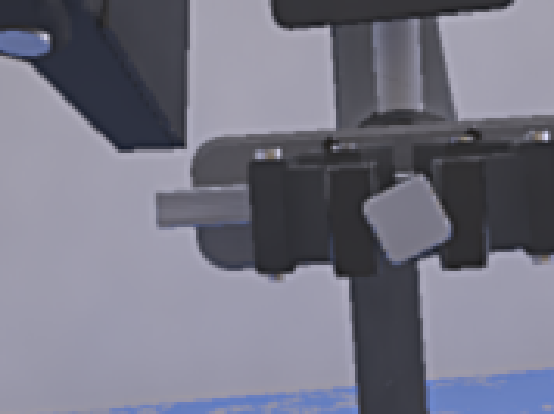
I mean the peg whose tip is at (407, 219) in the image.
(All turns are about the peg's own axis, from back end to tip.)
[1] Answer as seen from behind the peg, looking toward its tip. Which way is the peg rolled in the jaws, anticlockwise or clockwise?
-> clockwise
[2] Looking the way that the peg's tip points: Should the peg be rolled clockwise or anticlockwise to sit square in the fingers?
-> anticlockwise
